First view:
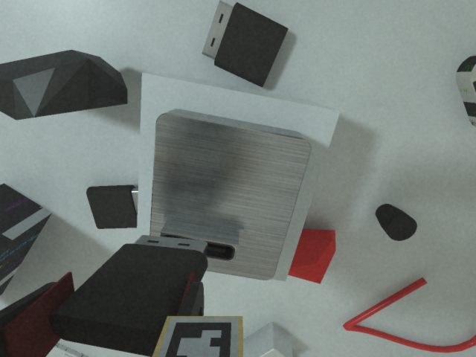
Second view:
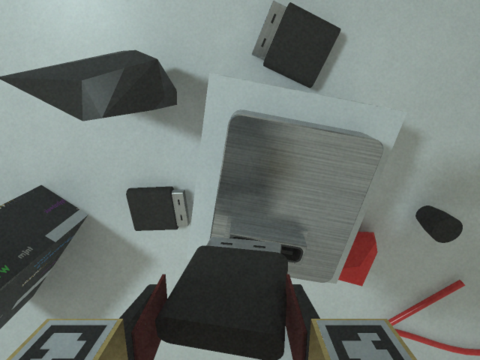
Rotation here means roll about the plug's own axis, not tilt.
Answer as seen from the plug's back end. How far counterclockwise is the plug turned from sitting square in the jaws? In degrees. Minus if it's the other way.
1
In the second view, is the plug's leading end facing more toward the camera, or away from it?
Away
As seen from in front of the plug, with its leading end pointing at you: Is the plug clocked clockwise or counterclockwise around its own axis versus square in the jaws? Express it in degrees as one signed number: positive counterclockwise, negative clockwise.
-1
